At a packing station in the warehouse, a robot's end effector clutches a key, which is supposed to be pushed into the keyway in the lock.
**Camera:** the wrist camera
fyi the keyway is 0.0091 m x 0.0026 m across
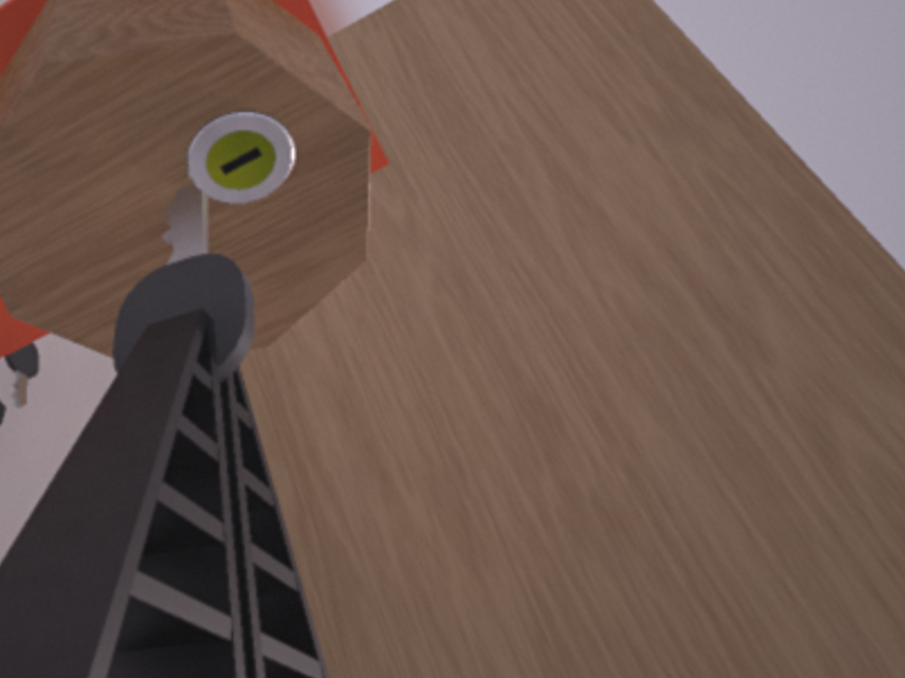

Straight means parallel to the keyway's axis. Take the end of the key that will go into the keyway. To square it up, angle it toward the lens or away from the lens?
Away from the lens
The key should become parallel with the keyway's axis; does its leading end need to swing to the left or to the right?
left
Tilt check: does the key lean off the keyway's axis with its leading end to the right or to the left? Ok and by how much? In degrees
7° right
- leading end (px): [185, 190]
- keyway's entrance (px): [240, 161]
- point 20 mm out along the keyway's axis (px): [255, 219]
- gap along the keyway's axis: 8.7 mm
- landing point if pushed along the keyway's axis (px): [182, 166]
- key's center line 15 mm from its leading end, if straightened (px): [191, 238]
